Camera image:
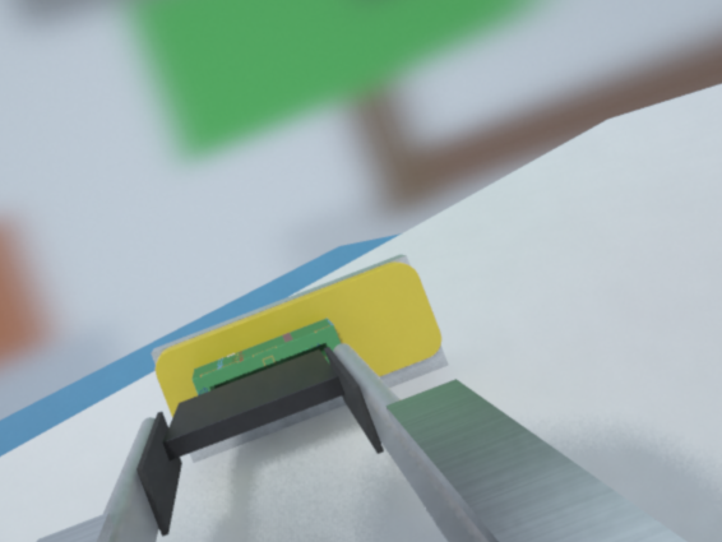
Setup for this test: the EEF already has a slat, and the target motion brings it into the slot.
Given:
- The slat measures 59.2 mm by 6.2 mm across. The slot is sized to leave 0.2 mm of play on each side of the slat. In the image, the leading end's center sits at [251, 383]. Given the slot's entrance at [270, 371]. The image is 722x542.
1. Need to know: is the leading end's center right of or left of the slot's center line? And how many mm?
8.9 mm left

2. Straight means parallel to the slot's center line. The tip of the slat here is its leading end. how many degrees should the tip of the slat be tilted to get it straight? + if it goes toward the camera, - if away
+4°

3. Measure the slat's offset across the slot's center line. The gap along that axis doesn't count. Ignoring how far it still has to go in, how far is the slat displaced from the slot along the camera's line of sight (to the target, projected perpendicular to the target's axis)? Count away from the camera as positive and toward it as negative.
-10.1 mm

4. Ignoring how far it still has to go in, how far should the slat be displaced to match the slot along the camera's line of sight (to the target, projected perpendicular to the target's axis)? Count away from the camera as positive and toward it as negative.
+10.1 mm

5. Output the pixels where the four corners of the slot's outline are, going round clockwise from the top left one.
[209, 387], [326, 342], [331, 355], [214, 400]

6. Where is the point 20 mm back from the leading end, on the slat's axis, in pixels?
[252, 401]

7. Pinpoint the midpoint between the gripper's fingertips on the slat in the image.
[253, 405]

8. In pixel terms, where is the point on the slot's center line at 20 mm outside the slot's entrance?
[274, 387]

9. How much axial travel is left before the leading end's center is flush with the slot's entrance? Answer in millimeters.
37.2 mm

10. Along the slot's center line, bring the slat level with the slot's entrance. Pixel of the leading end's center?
[247, 354]
